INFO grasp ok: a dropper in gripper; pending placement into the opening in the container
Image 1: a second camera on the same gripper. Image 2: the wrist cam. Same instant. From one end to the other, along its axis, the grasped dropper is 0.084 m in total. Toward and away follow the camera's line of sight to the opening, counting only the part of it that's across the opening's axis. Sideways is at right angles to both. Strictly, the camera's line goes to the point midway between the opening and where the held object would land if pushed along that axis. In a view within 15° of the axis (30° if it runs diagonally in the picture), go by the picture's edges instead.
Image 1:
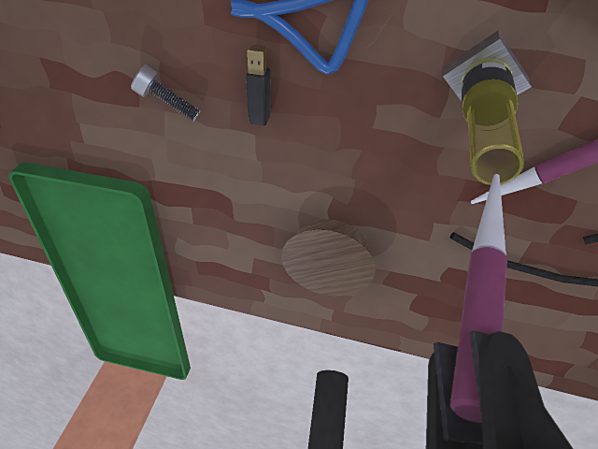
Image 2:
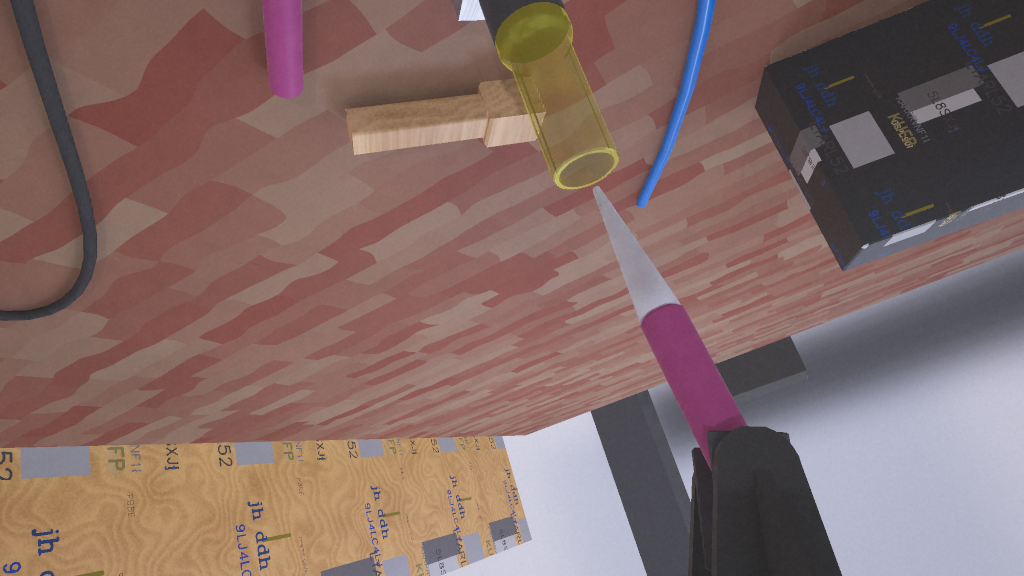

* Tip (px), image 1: [496, 176]
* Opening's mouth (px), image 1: [497, 166]
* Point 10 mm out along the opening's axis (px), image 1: [499, 183]
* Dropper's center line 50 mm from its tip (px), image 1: [484, 294]
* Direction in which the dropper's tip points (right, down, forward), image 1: [0.32, -0.71, 0.63]
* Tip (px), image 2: [596, 188]
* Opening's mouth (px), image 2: [586, 170]
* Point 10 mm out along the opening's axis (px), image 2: [600, 204]
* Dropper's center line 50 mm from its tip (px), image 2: [689, 370]
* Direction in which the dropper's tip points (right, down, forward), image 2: [-0.32, -0.83, 0.46]
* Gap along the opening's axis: 6 mm
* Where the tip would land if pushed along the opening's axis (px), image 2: [588, 169]
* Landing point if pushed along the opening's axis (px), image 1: [495, 166]
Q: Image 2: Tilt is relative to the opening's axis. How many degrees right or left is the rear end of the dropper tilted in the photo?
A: 4.5° right.
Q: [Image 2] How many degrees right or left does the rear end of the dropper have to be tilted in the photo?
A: 4.5° left.
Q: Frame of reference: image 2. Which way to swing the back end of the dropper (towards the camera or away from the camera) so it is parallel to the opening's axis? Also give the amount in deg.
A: Away, 6.6 degrees
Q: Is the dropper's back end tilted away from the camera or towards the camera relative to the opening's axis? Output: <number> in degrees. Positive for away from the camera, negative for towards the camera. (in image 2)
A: -6.6
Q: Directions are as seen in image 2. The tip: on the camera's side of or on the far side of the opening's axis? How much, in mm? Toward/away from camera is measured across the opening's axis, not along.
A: 0 mm
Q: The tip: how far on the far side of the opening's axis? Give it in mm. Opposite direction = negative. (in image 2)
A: 0
